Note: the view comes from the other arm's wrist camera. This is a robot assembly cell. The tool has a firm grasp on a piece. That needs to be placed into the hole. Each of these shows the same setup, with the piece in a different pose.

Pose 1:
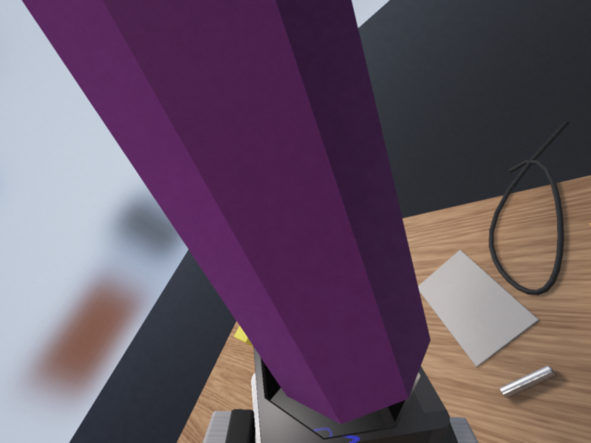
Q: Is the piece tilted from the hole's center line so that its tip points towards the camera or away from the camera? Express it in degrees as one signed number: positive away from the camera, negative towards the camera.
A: 9
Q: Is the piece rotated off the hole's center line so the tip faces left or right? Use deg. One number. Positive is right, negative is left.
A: 19
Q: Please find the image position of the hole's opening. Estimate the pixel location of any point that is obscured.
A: (336, 359)
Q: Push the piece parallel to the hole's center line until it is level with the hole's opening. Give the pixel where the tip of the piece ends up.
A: (347, 363)
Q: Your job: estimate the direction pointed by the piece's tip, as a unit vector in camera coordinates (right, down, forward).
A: [0.35, 0.79, 0.51]

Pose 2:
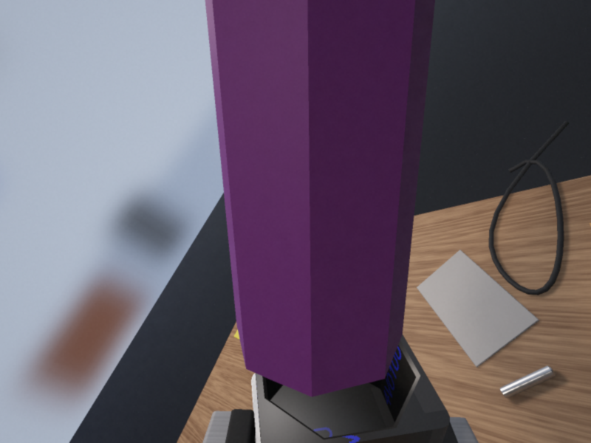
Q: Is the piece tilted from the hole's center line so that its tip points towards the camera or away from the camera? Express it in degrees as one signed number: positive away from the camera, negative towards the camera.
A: -8
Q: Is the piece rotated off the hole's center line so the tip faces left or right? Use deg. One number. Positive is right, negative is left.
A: 3
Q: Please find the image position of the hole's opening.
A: (336, 359)
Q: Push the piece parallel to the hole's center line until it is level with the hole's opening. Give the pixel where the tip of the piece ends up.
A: (315, 371)
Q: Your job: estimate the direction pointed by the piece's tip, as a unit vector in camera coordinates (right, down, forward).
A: [0.03, 0.94, 0.34]

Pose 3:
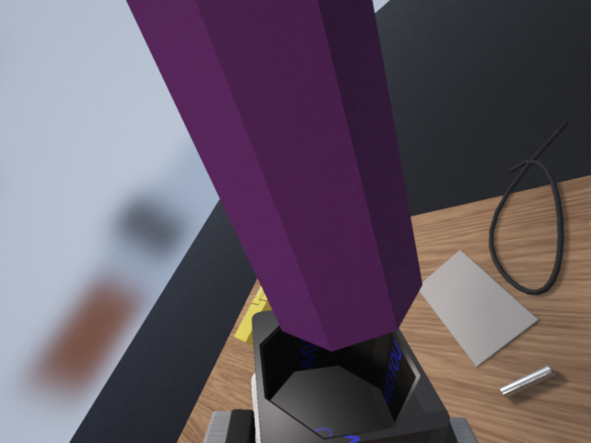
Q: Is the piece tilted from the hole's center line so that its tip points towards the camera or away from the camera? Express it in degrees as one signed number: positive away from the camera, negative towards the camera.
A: 5
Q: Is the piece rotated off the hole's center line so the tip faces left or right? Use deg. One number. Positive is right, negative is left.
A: 17
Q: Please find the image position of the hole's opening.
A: (336, 359)
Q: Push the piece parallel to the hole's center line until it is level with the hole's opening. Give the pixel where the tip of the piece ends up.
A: (341, 335)
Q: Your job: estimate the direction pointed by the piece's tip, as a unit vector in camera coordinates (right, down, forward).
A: [0.31, 0.83, 0.47]

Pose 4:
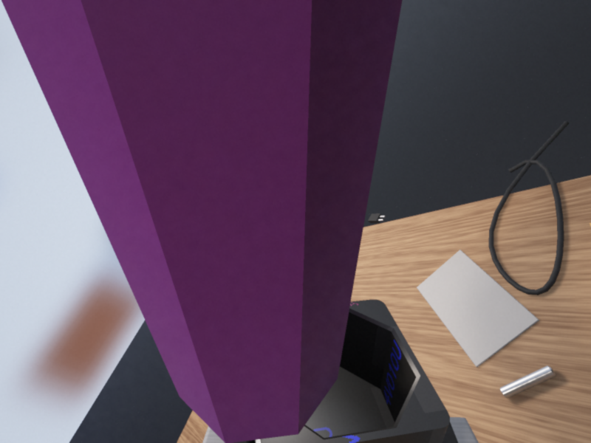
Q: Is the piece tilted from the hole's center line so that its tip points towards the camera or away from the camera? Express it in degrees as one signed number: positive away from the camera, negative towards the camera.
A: 11
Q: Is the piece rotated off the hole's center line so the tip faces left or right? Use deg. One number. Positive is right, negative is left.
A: 0
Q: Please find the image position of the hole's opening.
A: (336, 359)
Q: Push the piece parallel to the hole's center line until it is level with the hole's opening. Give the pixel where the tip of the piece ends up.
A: (259, 373)
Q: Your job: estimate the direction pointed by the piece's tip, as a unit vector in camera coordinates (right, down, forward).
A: [0.00, 0.77, 0.63]

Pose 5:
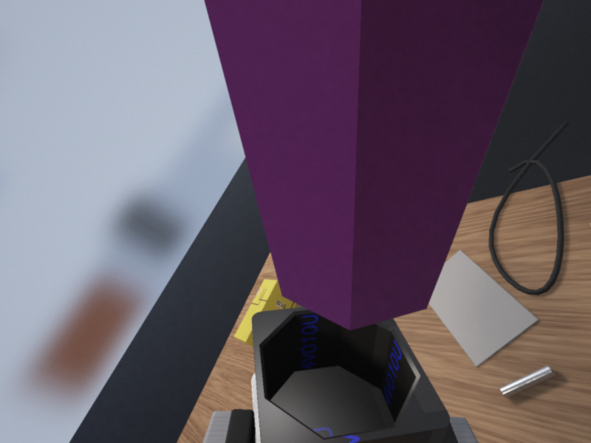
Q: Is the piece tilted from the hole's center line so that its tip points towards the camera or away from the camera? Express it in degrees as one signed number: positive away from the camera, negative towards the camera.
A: 21
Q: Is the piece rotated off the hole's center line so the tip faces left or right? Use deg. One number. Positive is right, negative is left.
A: 2
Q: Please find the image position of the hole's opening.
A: (336, 359)
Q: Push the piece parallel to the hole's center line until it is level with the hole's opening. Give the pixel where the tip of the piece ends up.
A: (343, 355)
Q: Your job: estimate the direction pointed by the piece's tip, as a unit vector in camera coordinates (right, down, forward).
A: [0.11, 0.66, 0.74]
